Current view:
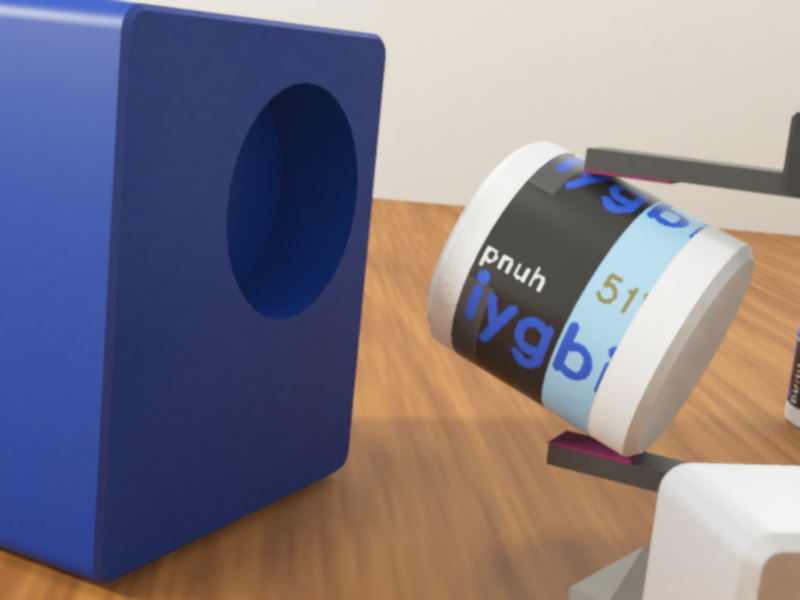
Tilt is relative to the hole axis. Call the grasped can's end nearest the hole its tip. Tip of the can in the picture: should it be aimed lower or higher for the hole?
lower
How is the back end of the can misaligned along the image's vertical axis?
Tilted down
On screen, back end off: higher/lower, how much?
Lower, 18.7°
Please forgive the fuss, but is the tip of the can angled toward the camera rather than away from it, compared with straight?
Yes
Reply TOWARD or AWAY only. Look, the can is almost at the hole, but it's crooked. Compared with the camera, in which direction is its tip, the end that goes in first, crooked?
TOWARD
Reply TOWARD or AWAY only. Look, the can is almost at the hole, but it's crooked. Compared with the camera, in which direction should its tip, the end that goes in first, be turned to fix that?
AWAY
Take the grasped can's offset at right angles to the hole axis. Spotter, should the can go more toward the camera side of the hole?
Yes
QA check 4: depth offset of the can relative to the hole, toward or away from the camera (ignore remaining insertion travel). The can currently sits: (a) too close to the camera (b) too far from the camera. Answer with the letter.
b
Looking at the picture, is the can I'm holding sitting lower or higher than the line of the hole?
lower
